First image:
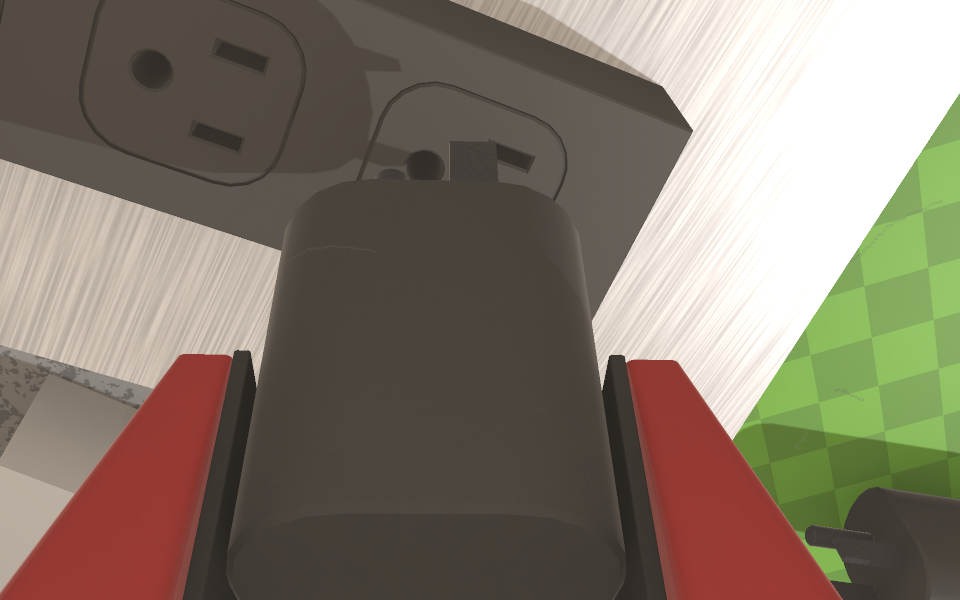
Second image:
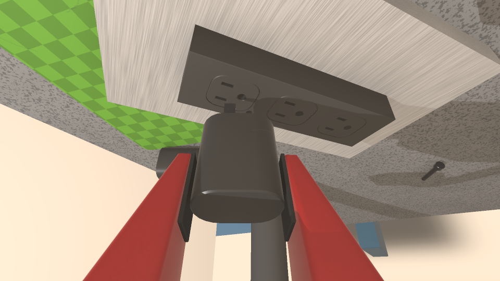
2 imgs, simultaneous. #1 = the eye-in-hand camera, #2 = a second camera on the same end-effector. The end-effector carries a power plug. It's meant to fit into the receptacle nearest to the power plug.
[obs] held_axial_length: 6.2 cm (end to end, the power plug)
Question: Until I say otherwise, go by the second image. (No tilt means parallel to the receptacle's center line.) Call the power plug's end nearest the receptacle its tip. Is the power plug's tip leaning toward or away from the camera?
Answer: It's leaning away from the camera.
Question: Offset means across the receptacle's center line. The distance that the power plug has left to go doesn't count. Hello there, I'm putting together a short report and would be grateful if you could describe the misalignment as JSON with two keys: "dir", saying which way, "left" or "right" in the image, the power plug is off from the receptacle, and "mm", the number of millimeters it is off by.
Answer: {"dir": "right", "mm": 4.3}
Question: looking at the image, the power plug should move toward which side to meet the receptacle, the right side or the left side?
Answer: the left side
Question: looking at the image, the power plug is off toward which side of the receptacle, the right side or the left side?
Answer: the right side
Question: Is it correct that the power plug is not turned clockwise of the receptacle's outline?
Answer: Yes
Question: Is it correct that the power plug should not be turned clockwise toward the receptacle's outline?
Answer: No
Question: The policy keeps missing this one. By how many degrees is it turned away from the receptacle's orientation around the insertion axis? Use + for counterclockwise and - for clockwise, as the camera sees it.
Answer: 20.4°
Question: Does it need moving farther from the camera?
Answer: No.
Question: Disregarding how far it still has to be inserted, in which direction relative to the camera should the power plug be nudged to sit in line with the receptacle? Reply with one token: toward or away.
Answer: toward
